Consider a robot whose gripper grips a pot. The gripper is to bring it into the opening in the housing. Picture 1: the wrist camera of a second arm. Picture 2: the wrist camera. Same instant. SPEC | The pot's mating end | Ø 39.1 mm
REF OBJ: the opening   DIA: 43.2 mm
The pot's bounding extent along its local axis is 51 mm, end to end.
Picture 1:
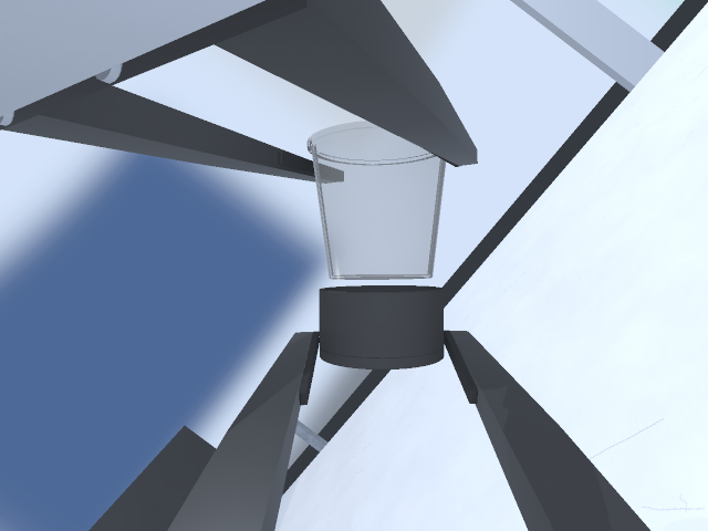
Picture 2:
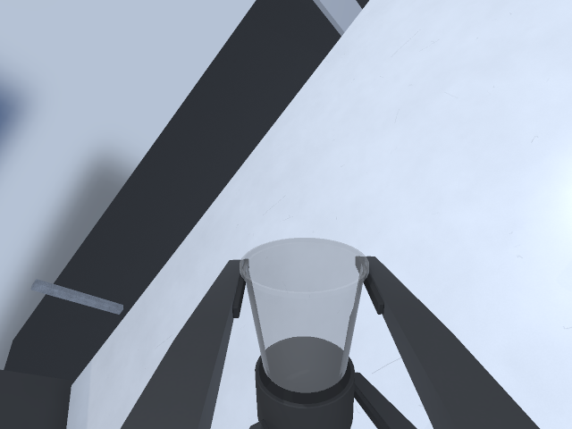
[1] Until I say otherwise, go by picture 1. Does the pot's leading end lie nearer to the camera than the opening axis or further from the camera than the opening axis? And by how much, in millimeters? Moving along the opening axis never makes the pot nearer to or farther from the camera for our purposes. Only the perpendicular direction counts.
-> 0.2 mm nearer
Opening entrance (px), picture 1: (380, 288)
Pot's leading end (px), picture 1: (380, 277)
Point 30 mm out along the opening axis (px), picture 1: (379, 209)
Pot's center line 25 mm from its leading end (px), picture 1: (379, 212)
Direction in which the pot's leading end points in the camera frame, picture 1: [0.01, 1.00, 0.00]
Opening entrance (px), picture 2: (304, 366)
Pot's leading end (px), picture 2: (304, 360)
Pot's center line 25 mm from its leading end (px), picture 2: (304, 313)
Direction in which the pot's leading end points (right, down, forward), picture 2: [0.02, 0.95, 0.30]
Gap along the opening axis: 3.9 mm
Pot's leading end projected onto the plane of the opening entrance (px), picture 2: (304, 367)
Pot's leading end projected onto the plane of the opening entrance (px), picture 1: (380, 288)

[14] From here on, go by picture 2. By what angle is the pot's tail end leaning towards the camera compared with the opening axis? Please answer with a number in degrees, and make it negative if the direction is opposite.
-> 0.0

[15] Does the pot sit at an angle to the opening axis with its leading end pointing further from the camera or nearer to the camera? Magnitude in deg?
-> 0.0 degrees
